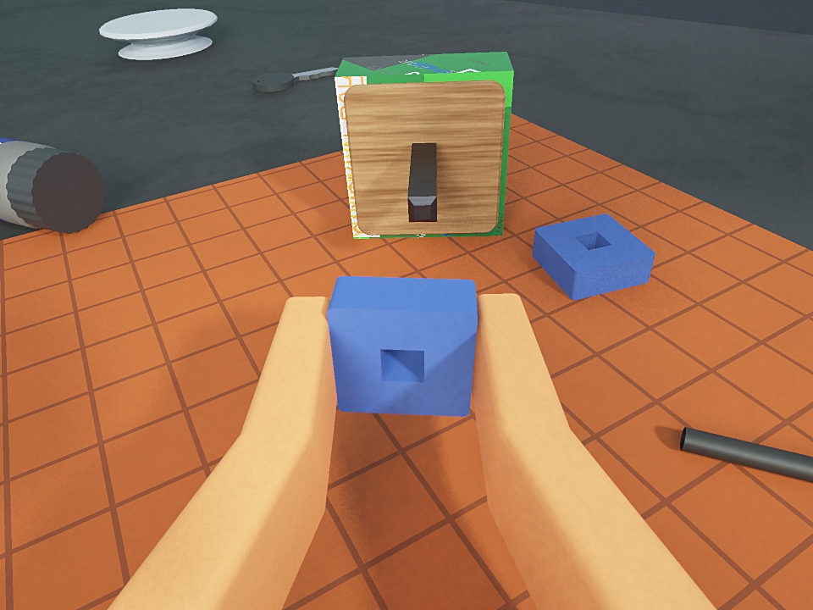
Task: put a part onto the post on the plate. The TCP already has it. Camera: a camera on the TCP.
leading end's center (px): x=406, y=330
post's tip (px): x=422, y=212
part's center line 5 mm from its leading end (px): x=404, y=348
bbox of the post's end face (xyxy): [414, 205, 430, 219]
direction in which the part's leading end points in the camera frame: [0.06, -0.60, 0.79]
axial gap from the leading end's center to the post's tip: 4.27 cm
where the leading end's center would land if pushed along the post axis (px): x=412, y=219

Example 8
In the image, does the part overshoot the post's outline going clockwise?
Yes.

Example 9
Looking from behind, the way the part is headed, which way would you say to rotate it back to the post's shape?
Counterclockwise.

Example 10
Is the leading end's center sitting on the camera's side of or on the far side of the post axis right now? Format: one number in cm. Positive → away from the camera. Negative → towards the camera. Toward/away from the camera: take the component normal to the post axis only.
0.22
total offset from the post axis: 0.31 cm
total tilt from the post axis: 2°
